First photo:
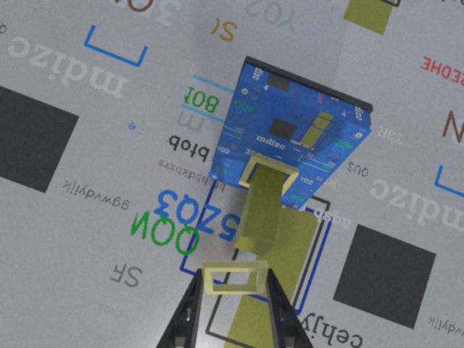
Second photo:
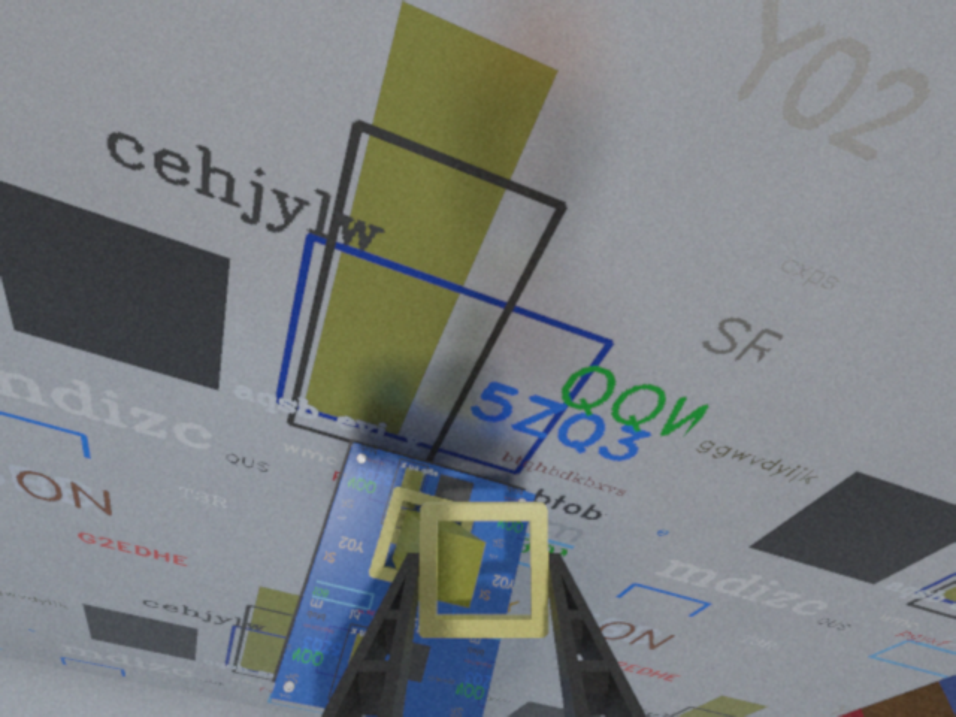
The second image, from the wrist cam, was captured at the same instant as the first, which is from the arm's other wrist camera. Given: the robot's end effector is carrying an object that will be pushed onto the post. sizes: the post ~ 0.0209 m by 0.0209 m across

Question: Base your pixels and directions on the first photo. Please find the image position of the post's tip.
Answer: [252, 246]
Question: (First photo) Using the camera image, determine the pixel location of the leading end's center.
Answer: [234, 274]
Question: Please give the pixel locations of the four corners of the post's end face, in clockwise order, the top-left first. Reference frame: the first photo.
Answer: [242, 234], [274, 245], [262, 257], [233, 246]
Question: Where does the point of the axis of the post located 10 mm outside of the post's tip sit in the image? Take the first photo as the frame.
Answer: [249, 261]
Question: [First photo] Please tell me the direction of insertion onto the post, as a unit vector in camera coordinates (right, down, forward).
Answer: [0.24, -0.72, 0.65]
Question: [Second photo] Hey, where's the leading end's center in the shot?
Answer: [483, 565]
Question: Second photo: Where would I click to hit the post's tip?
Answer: [447, 567]
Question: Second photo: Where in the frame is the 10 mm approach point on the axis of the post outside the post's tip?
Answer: [453, 573]
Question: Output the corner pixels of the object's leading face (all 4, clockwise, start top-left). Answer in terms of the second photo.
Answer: [422, 501], [545, 501], [547, 631], [420, 631]
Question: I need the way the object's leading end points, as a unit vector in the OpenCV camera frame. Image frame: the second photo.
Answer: [0.00, 0.12, 0.99]
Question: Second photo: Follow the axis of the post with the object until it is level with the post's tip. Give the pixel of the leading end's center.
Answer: [470, 554]
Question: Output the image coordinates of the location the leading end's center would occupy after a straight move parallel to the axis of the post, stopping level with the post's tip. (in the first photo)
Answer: [241, 246]
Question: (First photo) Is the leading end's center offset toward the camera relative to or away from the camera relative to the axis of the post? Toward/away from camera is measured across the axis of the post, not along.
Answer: away
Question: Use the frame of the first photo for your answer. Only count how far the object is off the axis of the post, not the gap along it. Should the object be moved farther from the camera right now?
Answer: No
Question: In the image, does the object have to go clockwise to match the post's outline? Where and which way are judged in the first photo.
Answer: Yes.
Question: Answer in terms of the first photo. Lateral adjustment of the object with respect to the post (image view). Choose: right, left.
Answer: Right
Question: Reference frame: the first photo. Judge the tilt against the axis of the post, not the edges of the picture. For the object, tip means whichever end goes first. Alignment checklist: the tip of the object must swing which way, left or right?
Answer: right
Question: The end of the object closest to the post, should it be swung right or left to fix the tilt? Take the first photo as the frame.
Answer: It should be swung right.
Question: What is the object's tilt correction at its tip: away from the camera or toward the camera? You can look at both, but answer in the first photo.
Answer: The tip needs 5.3° toward the camera.
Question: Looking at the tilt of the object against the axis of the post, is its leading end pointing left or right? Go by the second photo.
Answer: right
